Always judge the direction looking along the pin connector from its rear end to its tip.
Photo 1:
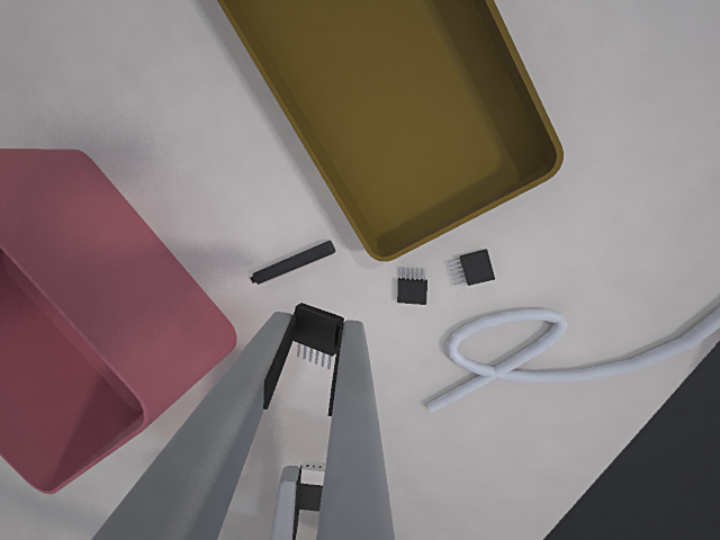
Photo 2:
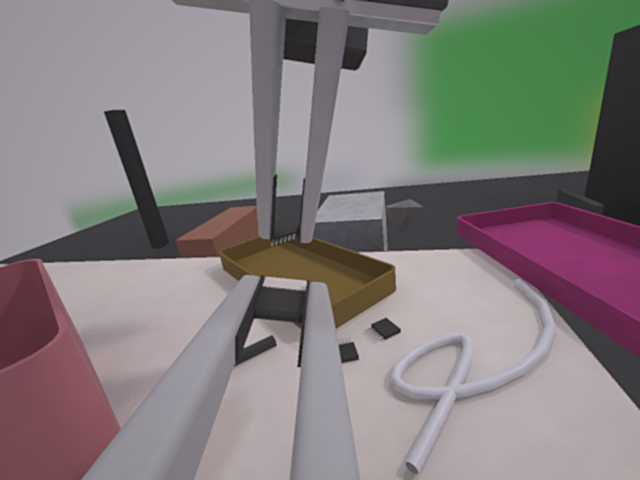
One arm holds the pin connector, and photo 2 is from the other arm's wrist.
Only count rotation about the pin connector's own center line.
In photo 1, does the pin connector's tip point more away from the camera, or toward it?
away
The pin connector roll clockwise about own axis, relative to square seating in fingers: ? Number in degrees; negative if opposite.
24
